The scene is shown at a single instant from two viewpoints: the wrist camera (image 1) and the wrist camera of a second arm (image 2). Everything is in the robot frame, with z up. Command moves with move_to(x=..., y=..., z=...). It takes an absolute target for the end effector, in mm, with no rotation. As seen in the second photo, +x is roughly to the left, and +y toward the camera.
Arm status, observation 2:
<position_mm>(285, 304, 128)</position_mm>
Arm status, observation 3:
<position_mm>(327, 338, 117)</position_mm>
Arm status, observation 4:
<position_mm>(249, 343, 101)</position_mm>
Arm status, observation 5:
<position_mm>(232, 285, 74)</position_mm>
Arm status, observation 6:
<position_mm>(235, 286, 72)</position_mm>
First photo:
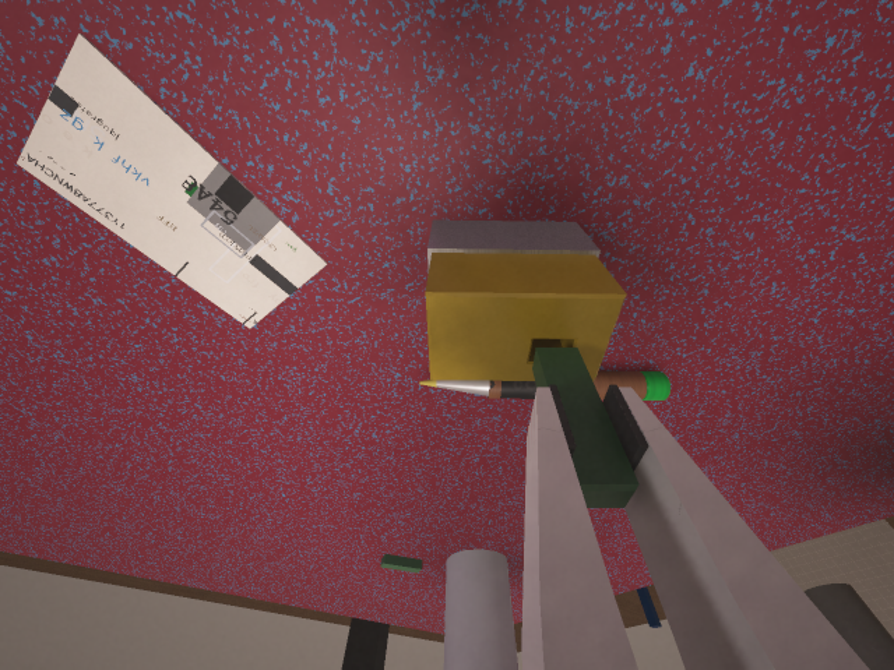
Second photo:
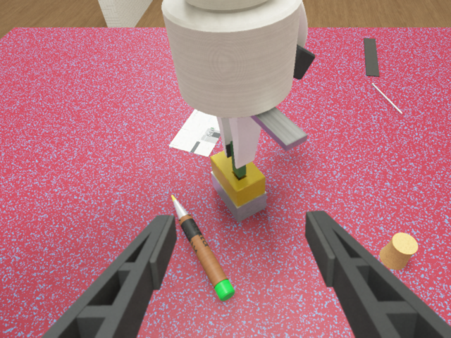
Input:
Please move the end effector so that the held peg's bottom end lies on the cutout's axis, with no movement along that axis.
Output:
move_to(x=235, y=286, z=72)
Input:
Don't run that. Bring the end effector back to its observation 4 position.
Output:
move_to(x=249, y=343, z=101)
